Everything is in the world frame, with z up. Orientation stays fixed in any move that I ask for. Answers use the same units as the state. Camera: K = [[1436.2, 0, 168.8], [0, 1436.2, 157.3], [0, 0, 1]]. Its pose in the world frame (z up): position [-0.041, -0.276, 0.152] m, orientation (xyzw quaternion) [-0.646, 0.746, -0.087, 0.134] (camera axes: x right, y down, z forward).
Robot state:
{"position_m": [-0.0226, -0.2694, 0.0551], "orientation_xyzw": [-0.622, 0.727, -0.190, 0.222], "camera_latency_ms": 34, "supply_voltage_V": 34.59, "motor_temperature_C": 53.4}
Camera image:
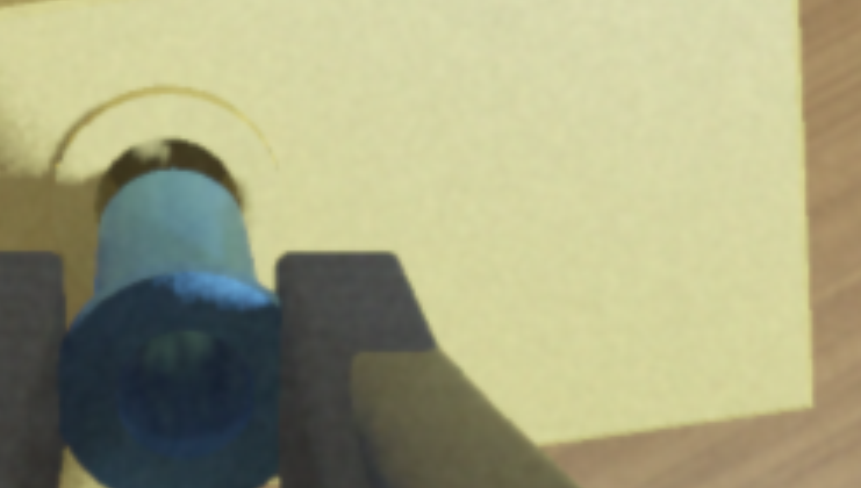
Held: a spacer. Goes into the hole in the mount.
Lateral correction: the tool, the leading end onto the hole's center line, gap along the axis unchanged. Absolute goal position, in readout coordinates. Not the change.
[-0.0219, -0.2691, 0.0556]

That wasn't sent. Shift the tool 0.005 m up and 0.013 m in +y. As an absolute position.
[-0.0226, -0.2564, 0.0601]
